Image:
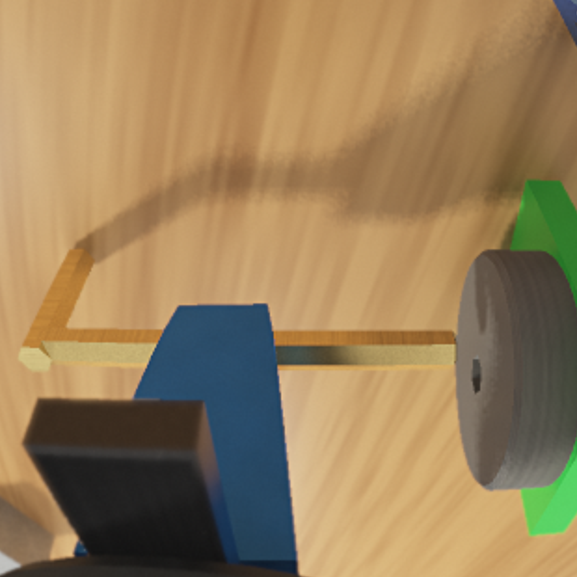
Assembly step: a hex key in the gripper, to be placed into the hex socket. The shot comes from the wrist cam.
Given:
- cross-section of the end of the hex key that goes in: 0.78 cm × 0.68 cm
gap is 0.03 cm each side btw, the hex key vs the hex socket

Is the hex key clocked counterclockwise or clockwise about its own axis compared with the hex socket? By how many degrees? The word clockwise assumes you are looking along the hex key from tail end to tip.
3° counterclockwise
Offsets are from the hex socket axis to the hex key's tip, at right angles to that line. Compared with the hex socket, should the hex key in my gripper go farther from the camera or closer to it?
It should go farther from the camera.
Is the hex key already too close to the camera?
Yes
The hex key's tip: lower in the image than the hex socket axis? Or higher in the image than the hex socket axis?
higher
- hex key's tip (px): (453, 349)
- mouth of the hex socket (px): (476, 374)
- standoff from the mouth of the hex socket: 6.2 mm
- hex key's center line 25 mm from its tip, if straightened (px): (324, 350)
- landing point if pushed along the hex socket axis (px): (484, 349)
